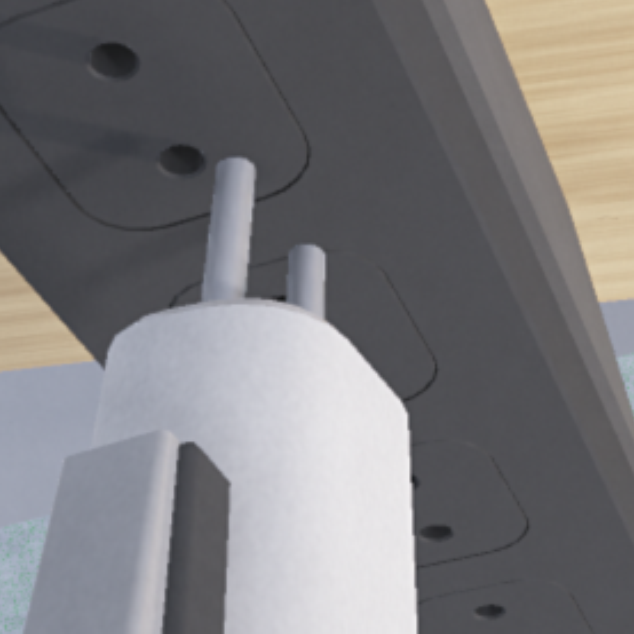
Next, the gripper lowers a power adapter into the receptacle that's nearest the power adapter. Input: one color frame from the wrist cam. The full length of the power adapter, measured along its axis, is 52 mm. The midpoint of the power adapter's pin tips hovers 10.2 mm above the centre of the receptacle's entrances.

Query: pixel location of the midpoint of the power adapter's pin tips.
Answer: (273, 209)
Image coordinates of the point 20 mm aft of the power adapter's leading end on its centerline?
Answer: (261, 390)
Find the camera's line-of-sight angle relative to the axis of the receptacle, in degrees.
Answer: 47.7
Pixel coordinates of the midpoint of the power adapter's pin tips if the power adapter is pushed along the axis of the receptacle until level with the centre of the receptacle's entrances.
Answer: (271, 140)
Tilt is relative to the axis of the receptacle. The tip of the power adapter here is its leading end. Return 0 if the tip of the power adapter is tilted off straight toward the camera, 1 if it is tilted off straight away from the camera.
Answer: 0
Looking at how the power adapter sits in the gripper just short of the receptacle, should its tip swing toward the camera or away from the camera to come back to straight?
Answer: Its tip should swing 6.6° away from the camera.
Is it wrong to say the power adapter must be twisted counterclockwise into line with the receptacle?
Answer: Yes
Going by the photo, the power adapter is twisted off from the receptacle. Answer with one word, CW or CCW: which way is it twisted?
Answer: CCW
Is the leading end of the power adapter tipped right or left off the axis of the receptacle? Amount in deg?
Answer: 3.7 degrees right
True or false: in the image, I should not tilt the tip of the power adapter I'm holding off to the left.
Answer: False
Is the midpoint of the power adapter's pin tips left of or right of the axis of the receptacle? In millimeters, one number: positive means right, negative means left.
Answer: 16
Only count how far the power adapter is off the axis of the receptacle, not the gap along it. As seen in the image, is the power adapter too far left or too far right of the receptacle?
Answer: Too far right
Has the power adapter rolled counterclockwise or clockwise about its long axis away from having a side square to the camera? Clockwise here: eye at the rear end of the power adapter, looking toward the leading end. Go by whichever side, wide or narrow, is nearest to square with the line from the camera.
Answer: Counterclockwise
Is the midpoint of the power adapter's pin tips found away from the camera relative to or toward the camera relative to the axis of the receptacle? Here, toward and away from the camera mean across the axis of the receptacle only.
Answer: Away
